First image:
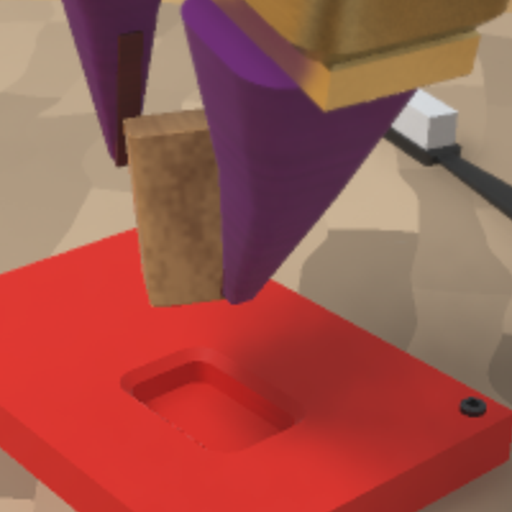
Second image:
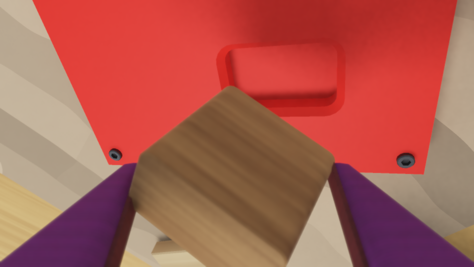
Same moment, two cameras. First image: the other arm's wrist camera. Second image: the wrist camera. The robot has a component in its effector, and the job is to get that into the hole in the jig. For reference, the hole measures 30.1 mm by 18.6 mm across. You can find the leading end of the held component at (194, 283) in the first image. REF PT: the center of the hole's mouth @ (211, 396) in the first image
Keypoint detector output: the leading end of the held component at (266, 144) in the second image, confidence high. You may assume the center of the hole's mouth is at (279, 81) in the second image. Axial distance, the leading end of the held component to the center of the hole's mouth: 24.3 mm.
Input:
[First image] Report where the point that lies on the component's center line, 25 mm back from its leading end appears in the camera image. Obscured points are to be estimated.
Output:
(177, 135)
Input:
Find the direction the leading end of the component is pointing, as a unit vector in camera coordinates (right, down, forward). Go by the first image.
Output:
[0.10, 0.92, 0.38]
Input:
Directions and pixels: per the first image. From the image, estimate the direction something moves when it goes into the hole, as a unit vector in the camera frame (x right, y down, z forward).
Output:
[0.01, 0.80, 0.60]
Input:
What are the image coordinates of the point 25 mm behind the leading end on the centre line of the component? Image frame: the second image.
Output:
(205, 219)
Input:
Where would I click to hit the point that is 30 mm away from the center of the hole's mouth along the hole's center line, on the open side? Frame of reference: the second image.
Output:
(260, 147)
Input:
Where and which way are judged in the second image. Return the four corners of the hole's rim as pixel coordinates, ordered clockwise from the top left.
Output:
(220, 52), (337, 44), (336, 110), (232, 111)
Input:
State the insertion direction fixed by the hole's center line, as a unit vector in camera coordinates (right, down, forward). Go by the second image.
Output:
[0.23, -0.57, 0.79]
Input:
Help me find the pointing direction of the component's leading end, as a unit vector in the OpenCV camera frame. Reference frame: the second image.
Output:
[0.47, -0.49, 0.74]
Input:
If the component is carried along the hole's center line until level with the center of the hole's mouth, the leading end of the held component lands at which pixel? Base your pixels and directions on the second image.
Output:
(280, 92)
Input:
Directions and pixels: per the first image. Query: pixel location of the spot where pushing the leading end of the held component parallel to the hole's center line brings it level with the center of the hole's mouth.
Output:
(196, 402)
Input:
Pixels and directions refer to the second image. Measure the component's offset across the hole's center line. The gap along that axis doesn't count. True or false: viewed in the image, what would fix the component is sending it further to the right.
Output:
False
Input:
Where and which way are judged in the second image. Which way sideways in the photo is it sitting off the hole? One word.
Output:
right
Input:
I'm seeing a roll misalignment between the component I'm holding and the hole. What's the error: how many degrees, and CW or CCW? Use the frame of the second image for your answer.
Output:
32° CW
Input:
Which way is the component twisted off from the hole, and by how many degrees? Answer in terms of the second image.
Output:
Clockwise, 32°
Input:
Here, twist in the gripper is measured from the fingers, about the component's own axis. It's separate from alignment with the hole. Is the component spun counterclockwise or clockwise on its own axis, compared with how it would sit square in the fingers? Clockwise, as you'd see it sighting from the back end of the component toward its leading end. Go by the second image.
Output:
clockwise
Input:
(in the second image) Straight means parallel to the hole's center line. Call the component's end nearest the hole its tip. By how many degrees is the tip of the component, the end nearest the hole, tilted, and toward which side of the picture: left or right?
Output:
15° to the right
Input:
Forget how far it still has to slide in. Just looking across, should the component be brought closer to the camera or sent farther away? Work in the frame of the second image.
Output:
closer
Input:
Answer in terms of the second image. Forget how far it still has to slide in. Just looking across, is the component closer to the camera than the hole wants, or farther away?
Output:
farther away
